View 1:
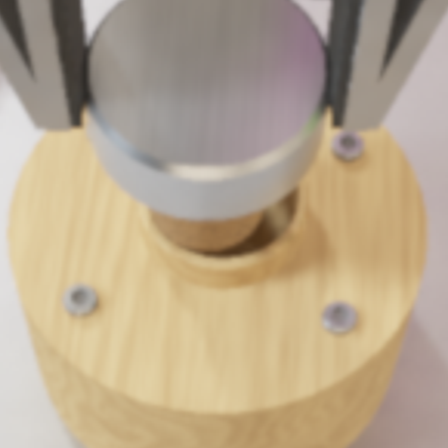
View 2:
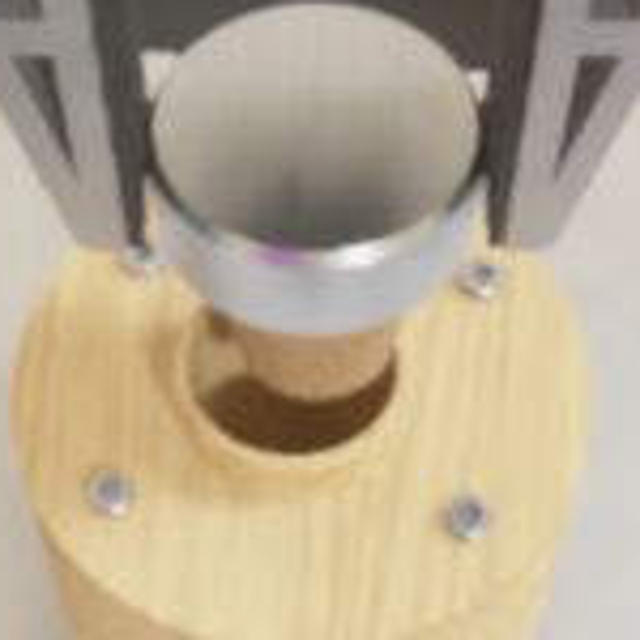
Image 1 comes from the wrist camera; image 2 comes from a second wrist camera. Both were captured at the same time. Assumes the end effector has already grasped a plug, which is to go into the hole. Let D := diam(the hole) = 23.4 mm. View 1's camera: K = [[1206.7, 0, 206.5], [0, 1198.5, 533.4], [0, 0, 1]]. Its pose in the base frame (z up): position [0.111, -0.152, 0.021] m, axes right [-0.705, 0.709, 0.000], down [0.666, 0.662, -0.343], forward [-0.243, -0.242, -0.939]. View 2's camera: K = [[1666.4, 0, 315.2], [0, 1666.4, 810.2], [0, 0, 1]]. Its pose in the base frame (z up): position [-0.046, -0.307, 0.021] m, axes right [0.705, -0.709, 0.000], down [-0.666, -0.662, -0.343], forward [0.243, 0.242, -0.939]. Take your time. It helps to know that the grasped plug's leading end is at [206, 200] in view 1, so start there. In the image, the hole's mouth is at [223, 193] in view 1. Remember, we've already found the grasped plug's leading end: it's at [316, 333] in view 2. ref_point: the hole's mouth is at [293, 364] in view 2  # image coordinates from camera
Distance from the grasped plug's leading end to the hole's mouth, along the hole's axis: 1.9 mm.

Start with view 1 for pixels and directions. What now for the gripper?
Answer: Tilt the plug's top 2 degrees to the far side, pivoting on its leading end. Move the plug 0.0025 m right and 0.0027 m to the far side. Then guide it straight in.
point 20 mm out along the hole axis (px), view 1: [224, 104]
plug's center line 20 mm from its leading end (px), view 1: [206, 116]
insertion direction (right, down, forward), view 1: [0.00, 0.34, 0.94]
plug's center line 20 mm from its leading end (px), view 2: [315, 201]
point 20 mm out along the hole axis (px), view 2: [290, 243]
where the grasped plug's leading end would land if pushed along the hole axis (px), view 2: [316, 343]
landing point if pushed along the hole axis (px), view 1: [206, 208]

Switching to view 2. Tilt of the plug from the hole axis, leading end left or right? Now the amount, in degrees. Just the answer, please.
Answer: 0 degrees
